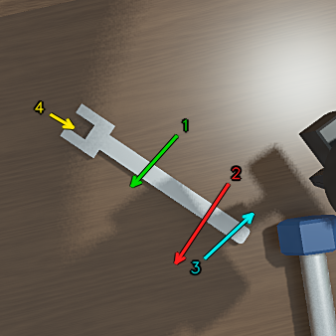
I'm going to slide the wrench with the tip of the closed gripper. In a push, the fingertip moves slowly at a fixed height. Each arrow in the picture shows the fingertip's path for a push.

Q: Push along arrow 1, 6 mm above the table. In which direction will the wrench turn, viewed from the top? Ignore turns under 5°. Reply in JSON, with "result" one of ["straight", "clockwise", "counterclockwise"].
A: {"result": "counterclockwise"}
